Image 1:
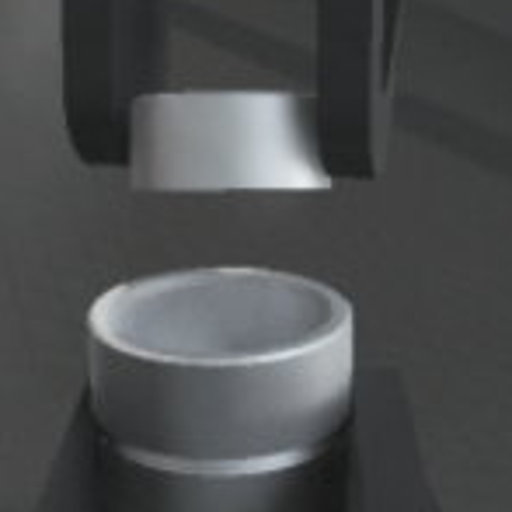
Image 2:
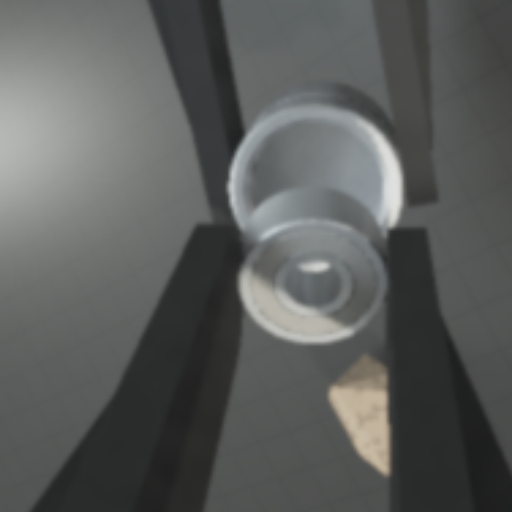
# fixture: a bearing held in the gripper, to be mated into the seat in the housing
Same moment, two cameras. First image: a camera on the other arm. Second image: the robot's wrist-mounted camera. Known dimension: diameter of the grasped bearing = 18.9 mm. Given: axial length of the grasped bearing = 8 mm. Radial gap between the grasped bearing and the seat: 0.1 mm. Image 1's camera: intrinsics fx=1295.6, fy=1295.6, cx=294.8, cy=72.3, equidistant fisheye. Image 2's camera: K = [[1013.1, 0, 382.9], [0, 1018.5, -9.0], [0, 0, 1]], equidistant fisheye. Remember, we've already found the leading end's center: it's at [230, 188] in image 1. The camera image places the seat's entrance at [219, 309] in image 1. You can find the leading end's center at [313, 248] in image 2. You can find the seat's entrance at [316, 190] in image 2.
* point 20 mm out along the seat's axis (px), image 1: [216, 98]
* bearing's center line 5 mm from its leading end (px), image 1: [230, 135]
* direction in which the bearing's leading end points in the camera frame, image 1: [0.01, 1.00, -0.09]
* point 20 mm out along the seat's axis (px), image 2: [307, 232]
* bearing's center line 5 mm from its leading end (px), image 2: [313, 269]
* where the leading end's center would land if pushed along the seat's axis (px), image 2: [317, 226]
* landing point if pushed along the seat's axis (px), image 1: [232, 290]
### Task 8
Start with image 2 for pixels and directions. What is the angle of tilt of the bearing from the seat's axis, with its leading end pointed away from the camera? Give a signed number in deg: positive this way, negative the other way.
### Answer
-14
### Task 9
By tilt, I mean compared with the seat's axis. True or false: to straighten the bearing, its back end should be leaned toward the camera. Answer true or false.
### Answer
true
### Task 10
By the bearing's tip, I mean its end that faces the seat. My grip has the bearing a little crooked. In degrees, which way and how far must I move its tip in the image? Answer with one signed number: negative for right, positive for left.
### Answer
-6°
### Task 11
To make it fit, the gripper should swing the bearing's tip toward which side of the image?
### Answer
Right
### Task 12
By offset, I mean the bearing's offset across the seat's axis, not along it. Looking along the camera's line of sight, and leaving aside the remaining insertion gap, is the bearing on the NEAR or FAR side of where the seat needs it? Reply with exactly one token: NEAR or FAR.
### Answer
FAR
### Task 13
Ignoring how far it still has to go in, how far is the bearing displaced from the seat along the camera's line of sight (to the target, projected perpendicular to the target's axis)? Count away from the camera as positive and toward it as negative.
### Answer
+5.1 mm
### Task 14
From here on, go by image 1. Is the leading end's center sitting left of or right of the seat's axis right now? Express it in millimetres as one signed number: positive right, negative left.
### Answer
1.2
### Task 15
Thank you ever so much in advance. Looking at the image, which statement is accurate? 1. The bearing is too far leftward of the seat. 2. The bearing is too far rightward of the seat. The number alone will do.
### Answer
2
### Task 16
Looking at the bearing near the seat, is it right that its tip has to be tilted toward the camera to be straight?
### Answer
No
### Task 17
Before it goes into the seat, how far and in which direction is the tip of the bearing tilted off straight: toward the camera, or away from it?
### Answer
15° toward the camera
